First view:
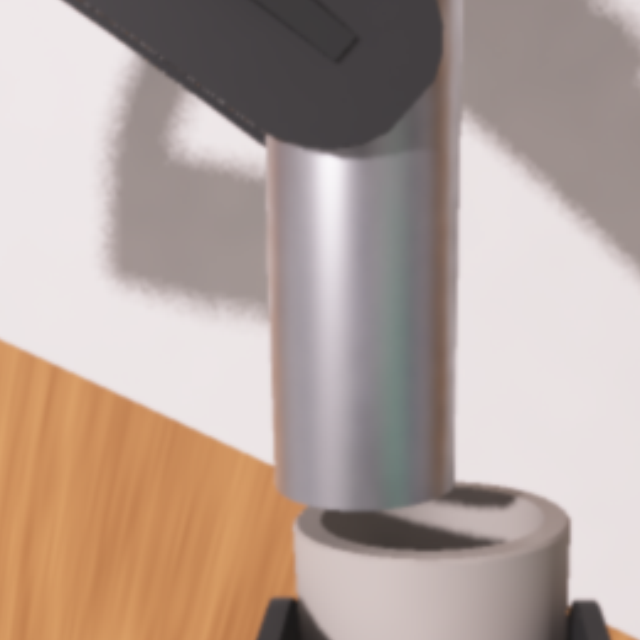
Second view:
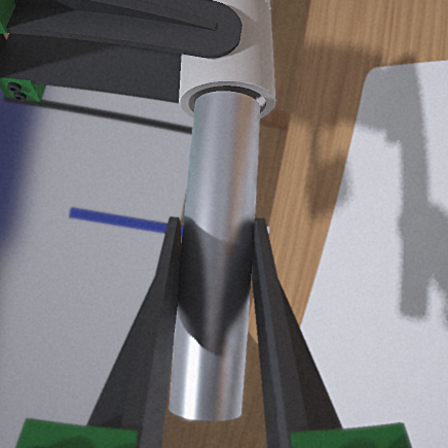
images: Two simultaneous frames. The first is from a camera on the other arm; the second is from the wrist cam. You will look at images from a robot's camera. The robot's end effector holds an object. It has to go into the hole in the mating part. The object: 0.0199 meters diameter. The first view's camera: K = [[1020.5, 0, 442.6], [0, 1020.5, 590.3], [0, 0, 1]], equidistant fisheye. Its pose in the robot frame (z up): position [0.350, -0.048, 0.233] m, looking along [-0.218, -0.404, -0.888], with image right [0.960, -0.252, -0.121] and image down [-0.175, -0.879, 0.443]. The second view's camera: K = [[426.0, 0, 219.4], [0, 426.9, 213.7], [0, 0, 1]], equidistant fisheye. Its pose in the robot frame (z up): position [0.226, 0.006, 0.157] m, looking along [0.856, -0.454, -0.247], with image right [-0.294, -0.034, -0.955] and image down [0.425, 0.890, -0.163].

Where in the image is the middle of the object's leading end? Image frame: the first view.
(364, 480)
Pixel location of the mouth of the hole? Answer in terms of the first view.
(432, 515)
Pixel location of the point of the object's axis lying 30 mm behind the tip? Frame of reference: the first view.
(363, 206)
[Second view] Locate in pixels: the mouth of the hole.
(227, 104)
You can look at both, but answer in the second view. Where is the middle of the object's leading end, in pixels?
(227, 106)
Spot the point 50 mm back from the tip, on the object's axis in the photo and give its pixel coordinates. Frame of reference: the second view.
(215, 273)
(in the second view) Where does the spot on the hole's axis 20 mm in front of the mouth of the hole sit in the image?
(226, 162)
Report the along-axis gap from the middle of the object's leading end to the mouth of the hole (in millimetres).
4 mm
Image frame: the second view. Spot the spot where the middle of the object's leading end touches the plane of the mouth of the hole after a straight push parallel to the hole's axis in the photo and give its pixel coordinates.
(227, 93)
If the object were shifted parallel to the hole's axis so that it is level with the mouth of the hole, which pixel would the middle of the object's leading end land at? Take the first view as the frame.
(365, 518)
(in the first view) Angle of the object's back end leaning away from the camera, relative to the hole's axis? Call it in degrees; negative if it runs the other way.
-3
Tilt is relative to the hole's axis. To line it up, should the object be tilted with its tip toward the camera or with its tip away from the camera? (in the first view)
Tilt it 3° with its tip toward the camera.
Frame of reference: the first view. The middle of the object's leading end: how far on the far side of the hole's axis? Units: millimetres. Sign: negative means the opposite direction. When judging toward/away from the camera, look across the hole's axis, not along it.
-1
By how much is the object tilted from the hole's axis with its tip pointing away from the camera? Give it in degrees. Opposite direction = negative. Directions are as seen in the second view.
-1
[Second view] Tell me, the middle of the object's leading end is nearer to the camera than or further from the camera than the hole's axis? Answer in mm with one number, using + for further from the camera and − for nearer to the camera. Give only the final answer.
-7
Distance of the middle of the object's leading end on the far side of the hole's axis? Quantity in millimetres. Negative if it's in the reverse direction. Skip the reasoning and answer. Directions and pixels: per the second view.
-7
